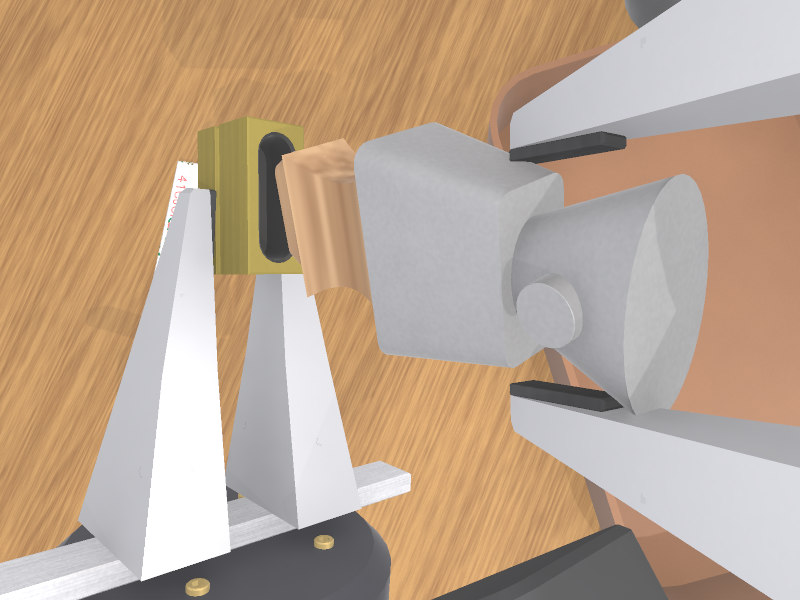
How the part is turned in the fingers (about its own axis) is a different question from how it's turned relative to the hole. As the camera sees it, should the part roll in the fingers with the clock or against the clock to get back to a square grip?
with the clock

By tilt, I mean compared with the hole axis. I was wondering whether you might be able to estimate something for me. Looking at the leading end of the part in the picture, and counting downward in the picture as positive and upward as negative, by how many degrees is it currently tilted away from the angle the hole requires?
-12°

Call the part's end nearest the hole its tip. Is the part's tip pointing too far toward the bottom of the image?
No

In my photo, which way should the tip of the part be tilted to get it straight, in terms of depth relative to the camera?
Toward the camera

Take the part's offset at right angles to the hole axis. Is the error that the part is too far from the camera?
No

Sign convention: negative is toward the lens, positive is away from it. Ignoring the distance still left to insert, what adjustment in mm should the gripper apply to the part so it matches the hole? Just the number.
8

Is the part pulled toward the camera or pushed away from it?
pulled

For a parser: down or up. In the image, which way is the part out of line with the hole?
down

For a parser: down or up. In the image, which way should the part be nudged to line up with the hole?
up

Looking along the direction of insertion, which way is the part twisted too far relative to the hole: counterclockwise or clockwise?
counterclockwise

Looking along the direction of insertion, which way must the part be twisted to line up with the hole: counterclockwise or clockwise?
clockwise

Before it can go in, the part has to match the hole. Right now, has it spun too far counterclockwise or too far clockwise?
counterclockwise
